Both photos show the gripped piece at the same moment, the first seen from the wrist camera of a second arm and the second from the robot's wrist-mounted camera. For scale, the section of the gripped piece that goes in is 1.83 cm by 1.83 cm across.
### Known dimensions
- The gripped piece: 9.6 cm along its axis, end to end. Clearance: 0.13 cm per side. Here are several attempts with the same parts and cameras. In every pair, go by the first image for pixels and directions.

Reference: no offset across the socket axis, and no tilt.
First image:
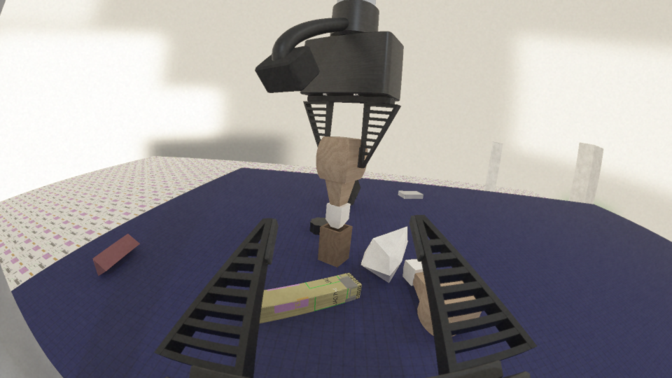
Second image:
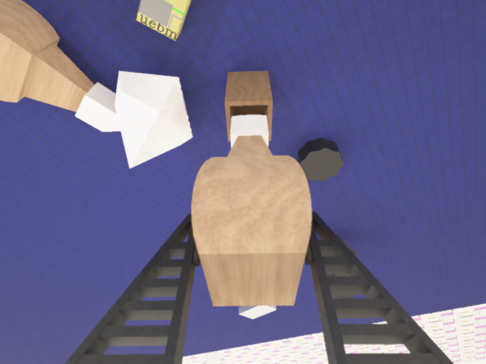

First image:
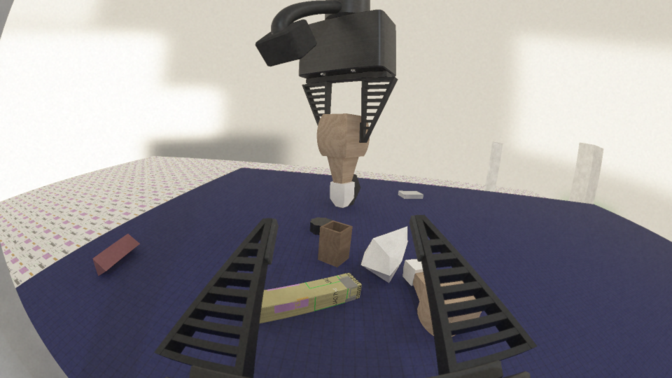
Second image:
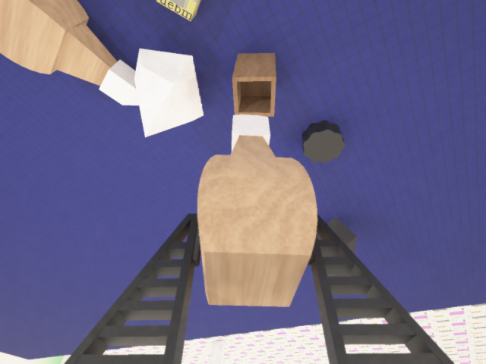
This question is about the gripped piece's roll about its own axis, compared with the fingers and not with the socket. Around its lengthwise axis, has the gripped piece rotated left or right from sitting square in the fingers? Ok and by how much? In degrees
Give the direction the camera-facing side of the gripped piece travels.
5° left

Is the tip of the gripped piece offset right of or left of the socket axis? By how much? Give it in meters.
0.003 m right

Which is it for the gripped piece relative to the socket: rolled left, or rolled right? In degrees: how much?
5° left

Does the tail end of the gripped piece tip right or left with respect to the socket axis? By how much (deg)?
3° left

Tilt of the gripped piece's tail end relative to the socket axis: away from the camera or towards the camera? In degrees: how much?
2° away
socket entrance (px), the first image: x=336, y=226

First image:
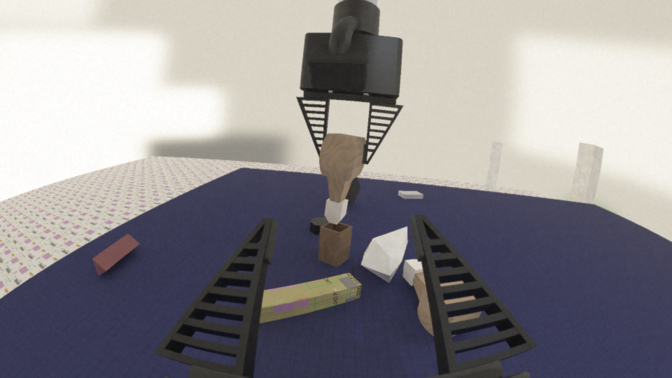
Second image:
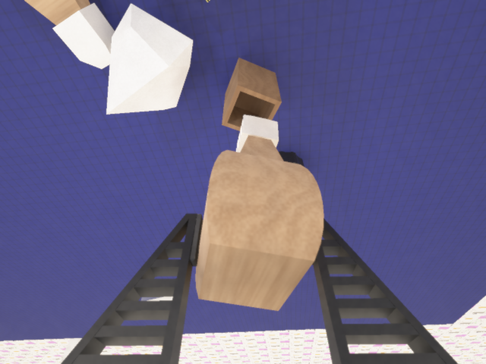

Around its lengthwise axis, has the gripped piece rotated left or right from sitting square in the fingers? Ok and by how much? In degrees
13° left

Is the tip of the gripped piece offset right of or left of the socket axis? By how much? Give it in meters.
0.003 m left

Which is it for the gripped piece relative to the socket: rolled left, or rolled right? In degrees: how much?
11° right

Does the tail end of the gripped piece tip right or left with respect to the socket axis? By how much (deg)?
3° right

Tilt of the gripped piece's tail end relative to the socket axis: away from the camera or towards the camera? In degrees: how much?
2° towards
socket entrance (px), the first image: x=336, y=226

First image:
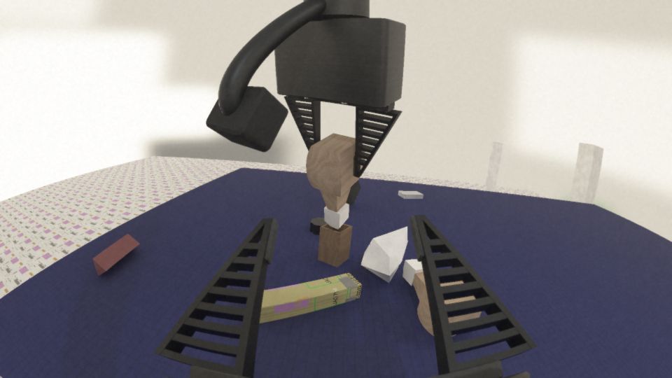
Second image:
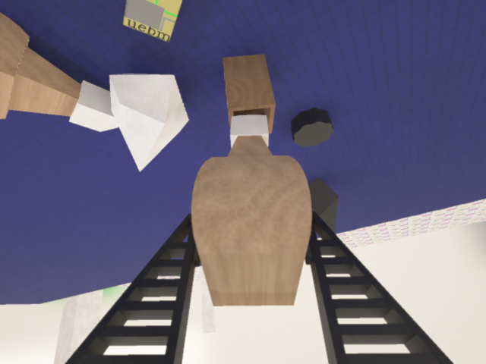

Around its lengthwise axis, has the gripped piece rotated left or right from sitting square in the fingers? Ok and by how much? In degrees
0°

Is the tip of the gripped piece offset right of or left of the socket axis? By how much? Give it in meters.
0.000 m

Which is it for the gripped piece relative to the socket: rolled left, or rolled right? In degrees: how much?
0°

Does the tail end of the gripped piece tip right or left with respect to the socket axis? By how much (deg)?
4° left

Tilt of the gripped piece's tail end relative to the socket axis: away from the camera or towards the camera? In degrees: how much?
20° towards
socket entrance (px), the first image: x=336, y=226

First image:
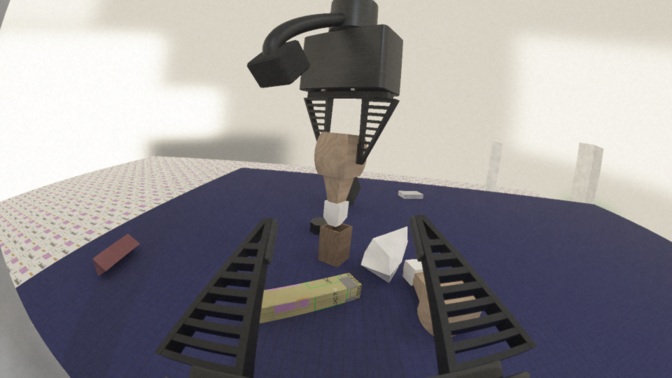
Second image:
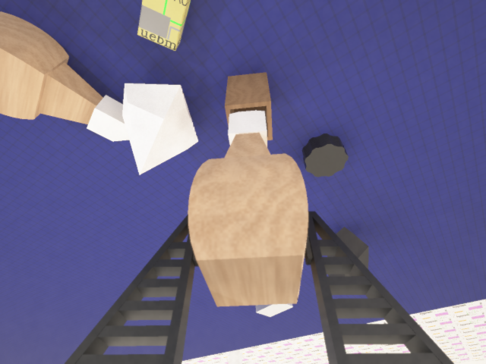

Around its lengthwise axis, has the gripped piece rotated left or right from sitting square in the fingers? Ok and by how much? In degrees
3° right

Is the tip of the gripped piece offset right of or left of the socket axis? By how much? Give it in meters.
0.003 m left

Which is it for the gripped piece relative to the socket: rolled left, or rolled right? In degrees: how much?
1° left

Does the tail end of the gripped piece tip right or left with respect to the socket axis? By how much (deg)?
1° right

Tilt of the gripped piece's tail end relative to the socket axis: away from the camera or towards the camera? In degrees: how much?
2° away
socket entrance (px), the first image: x=336, y=226
